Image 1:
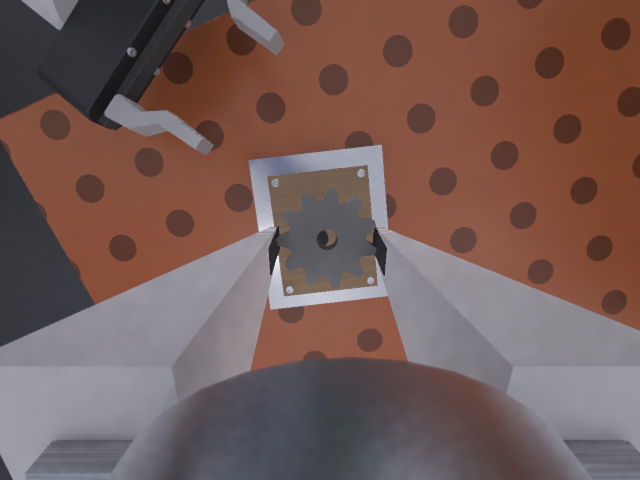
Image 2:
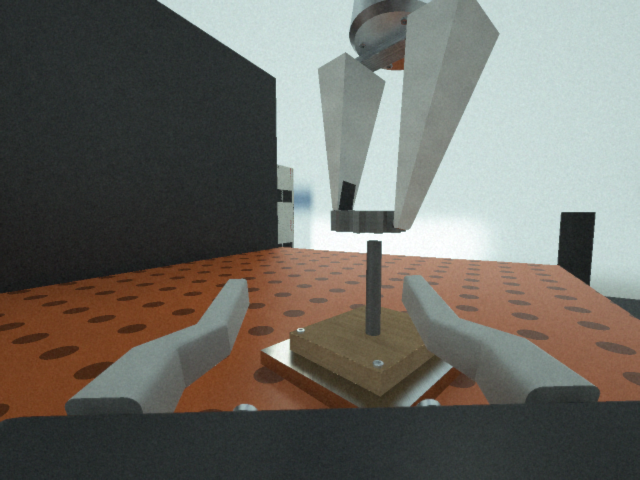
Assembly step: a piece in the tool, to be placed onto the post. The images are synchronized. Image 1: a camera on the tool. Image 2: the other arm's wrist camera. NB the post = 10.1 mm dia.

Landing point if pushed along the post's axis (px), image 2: (367, 240)
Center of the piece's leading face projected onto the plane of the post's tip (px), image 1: (326, 233)
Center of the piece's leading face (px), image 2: (367, 230)

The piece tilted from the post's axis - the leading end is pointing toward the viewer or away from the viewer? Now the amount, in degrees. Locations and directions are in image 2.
1° away
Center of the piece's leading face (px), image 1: (326, 235)
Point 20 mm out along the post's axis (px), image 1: (320, 245)
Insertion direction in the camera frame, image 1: [-0.02, -0.17, 0.99]

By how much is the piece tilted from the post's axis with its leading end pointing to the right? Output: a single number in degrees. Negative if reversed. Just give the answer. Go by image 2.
0
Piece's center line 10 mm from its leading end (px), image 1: (327, 238)
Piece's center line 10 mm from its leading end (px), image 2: (367, 215)
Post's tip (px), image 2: (374, 240)

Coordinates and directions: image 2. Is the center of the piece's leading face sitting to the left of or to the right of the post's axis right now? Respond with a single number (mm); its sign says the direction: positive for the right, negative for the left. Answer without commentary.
-4.6

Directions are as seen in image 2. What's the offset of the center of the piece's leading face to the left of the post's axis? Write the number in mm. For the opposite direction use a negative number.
4.6
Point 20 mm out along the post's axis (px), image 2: (374, 210)
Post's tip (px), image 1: (319, 238)
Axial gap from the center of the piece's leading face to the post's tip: 6.5 mm

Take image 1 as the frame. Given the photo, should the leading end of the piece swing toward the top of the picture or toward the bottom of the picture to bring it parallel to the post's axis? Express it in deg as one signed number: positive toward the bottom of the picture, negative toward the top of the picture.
-1

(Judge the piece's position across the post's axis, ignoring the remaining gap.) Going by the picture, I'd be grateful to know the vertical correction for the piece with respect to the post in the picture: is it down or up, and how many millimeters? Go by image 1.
Down, 2.7 mm

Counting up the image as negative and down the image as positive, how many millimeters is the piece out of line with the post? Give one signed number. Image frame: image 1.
-2.7 mm
